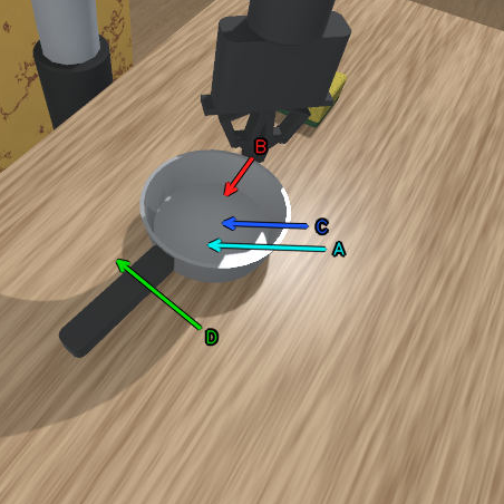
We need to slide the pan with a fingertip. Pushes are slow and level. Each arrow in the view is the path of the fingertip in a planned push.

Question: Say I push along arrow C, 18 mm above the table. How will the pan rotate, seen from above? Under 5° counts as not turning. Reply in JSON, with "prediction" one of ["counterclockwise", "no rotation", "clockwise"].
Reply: {"prediction": "no rotation"}
